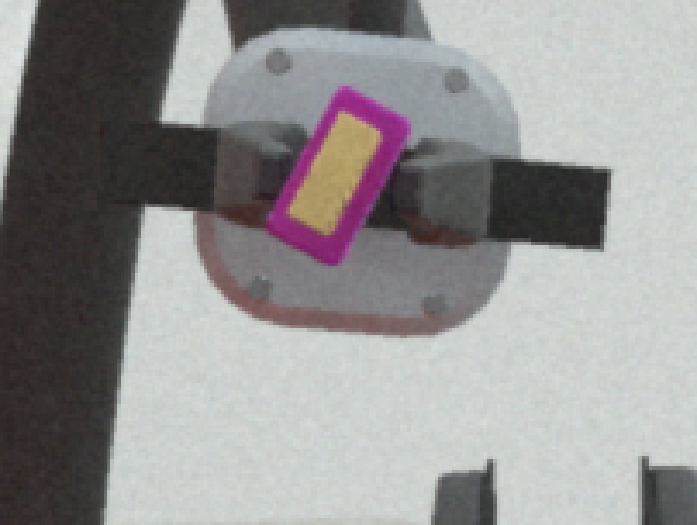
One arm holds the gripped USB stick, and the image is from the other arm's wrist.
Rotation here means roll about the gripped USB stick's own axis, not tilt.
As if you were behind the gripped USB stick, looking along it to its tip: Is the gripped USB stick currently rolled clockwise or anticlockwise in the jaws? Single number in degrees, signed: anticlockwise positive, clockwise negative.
23

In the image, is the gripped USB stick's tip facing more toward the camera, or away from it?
toward

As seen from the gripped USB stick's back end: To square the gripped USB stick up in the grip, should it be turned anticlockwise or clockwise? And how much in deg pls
clockwise, 23°
